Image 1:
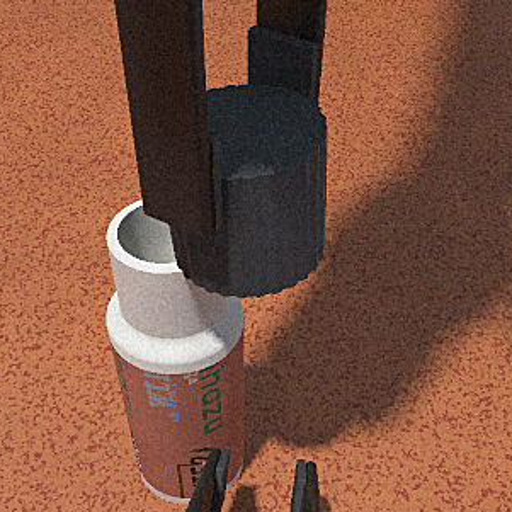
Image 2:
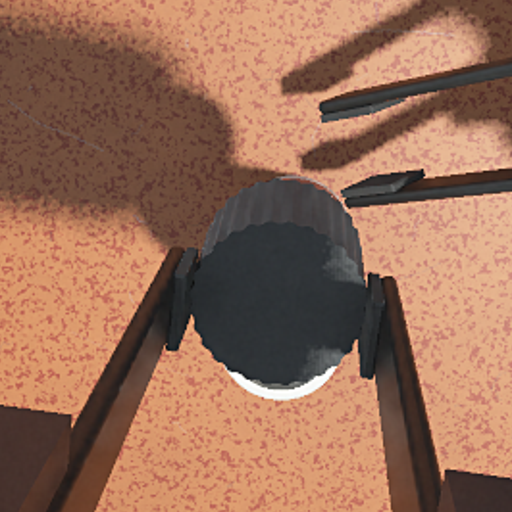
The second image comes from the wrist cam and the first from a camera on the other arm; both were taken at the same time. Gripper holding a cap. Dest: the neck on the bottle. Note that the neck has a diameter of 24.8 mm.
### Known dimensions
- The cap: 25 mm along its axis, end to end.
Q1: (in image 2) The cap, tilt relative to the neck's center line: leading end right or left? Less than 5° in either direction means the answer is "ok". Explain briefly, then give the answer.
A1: Leading end at (283, 253)
20 mm back along its center line: (279, 293)
If it were straight, that would be at (278, 284)
The difference has a component of 1.8 px right
At about 5.78 px/mm, that's 1.8 / 5.78 = 0.3 mm
Its rear end leans asin(0.3 / 20) = 1° that way, so its leading end points left
Answer: ok

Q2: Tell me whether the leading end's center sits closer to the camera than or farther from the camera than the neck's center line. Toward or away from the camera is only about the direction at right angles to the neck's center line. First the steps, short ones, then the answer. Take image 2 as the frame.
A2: Image 2: leading end at (283, 253), neck at (279, 342)
Image 1: leading end at (249, 246), neck at (165, 230)
Let g be the gap along the axis, d the offset away from image 2's camera, and s the offset to the right in image 2
s ≈ -1.6 mm
In image 2 it looks -17.0 mm out along the axis: 0.36 g + 0.93 d + 0.01 s = -17.0
In image 1 it looks -4.4 mm out along the axis: 0.78 g + 0.39 d - 0.49 s = -4.4
Solving: g = 3.1 mm, d = -19.5 mm
Answer: closer

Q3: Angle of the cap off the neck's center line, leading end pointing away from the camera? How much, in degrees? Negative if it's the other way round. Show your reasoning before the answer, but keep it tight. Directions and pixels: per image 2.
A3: If it were straight, the cap would be seen about 16° from end-on
It's seen about 20° from end-on
Its rear end leans 20 - 16 = 4° farther from the camera, so its leading end points closer to the camera
Answer: -4

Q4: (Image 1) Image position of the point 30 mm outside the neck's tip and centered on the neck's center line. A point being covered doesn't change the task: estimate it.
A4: (150, 94)

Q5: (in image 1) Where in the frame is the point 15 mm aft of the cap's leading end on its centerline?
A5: (244, 180)

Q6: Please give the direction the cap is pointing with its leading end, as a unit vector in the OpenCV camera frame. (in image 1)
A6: [0.06, 0.62, 0.79]

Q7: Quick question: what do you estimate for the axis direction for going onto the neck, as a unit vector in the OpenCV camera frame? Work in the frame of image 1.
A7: [-0.01, 0.60, 0.80]

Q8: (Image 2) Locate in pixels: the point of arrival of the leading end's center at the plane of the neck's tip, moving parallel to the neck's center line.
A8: (283, 249)

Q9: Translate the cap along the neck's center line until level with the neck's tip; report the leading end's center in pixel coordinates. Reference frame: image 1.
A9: (249, 258)
